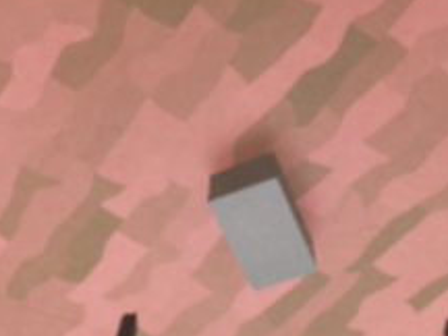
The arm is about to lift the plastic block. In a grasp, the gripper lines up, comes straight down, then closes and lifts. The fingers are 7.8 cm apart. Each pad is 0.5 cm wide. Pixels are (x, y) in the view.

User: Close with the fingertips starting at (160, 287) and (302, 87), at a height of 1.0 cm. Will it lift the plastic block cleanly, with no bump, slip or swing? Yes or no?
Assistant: No
